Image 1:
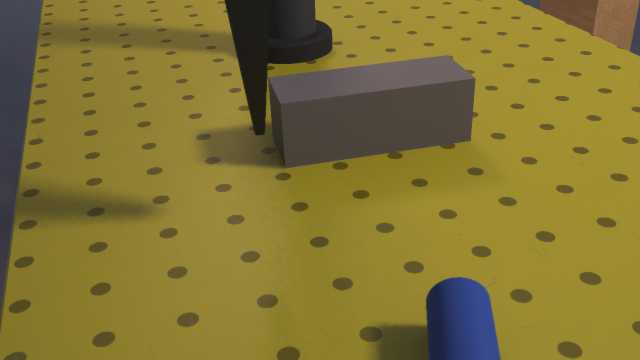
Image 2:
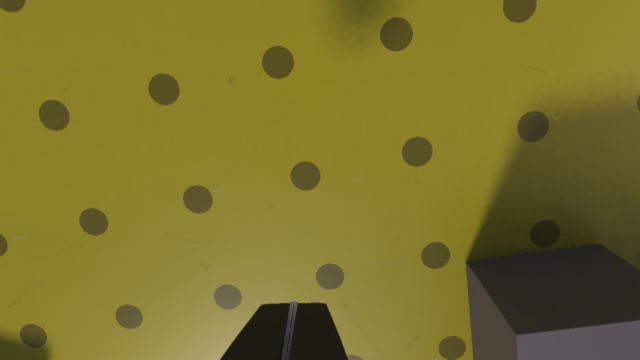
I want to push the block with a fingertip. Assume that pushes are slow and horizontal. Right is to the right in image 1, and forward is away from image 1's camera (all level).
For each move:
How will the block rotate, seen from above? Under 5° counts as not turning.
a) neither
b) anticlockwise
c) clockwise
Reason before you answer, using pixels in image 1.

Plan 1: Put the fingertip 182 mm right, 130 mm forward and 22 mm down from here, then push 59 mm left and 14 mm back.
Center of mass: [370, 109]
Path: [514, 74] to [439, 83]
Looking along the push, its line passes 1 mm left of the center of mass.
That leaves almost no lever to turn it.
Answer: a
